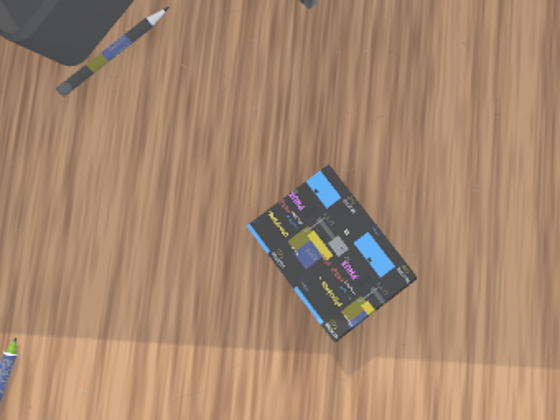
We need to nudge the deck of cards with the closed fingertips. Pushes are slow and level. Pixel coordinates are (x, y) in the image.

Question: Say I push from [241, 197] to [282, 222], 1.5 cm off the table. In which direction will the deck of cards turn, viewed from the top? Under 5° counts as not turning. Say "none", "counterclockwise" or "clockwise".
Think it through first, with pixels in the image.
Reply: In the image, it goes mostly right.
The center of mass is at [332, 252].
The push's line passes through the center of mass.
Pushing right, through the center of mass, slides it with almost no turn.
Answer: none
